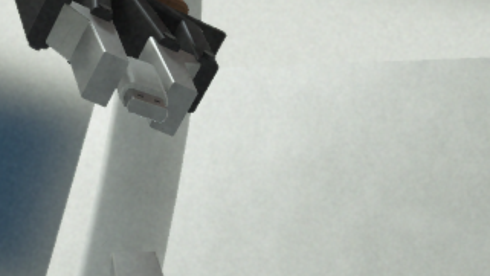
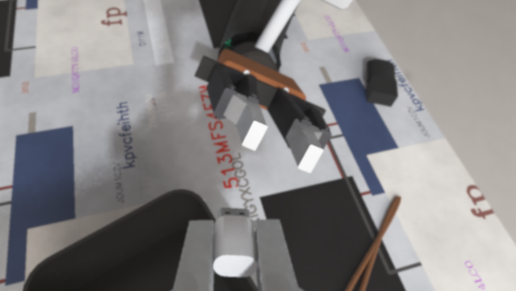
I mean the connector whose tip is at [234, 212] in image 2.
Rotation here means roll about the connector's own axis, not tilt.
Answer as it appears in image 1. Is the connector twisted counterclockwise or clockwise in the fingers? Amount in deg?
5 degrees counterclockwise
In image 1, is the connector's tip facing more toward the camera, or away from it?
toward
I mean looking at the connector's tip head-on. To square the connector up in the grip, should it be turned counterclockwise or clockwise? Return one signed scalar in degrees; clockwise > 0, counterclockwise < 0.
5
